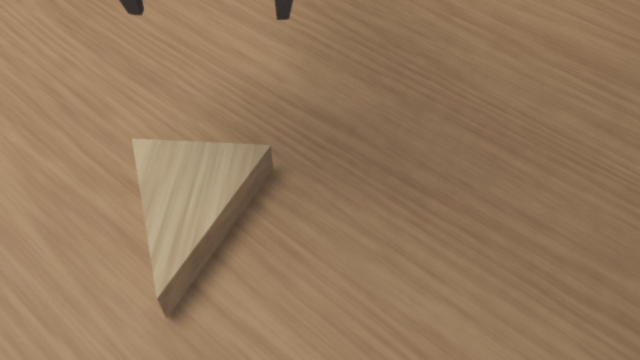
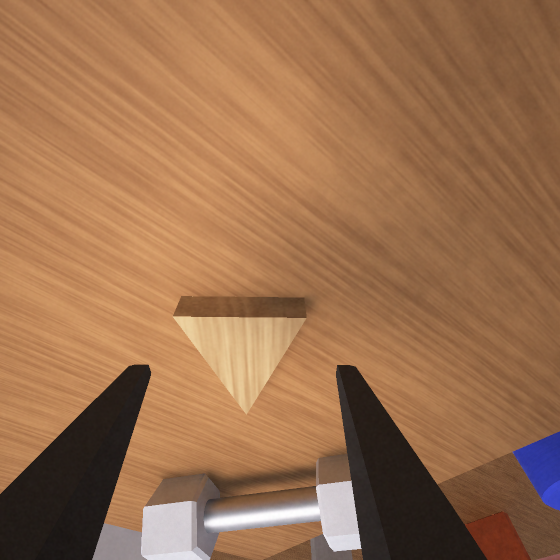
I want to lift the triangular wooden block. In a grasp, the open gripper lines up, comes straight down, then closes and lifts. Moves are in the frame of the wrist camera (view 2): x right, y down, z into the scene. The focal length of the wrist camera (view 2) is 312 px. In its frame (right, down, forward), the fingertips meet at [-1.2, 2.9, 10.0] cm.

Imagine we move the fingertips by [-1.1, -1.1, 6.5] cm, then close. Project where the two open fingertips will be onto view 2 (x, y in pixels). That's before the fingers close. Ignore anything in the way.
[181, 313] and [294, 313]

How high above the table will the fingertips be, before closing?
1.2 cm

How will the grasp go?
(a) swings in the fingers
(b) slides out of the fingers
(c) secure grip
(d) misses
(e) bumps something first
e
